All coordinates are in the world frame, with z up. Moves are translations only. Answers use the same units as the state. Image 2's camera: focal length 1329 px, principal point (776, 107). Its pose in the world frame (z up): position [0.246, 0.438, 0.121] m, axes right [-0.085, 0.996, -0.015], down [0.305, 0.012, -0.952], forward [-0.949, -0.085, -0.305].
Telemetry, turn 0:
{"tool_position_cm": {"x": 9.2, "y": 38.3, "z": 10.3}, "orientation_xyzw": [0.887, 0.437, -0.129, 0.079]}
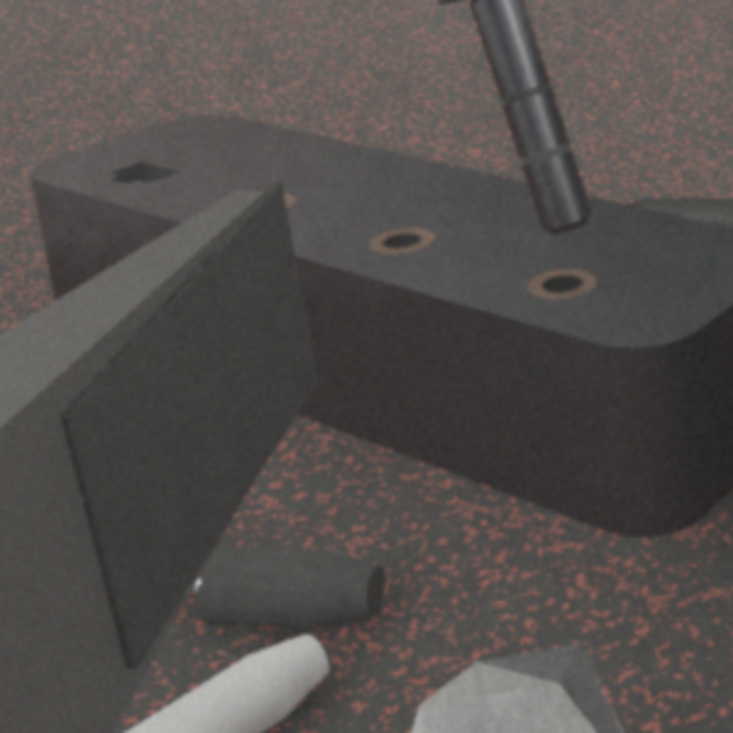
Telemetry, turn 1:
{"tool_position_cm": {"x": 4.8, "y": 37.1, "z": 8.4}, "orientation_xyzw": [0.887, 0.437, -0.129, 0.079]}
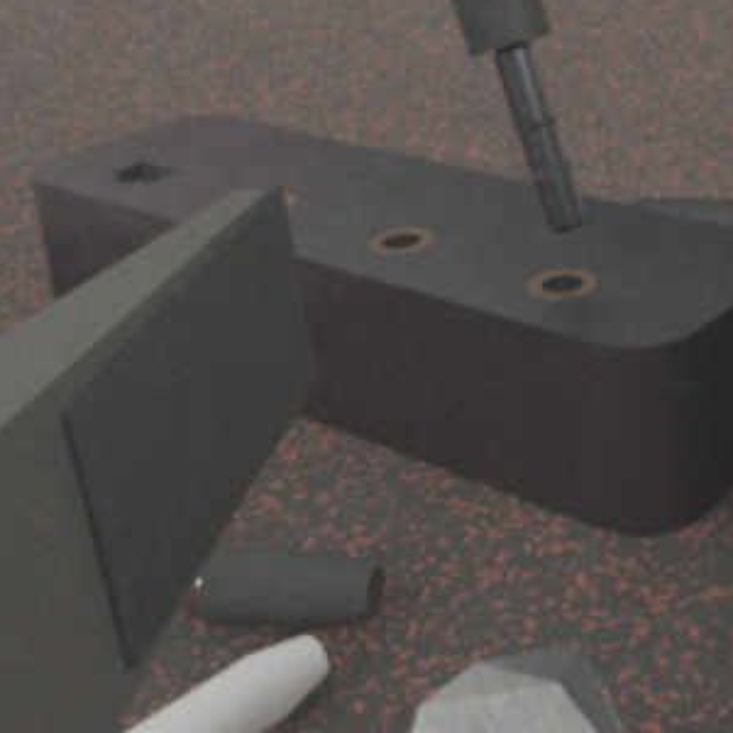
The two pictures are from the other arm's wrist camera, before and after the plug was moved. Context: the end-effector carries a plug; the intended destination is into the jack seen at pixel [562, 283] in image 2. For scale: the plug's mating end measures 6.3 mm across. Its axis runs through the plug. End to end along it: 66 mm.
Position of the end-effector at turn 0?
{"x": 9.2, "y": 38.3, "z": 10.3}
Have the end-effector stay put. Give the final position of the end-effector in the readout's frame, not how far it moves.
{"x": 4.8, "y": 37.1, "z": 8.4}
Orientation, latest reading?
[0.887, 0.437, -0.129, 0.079]
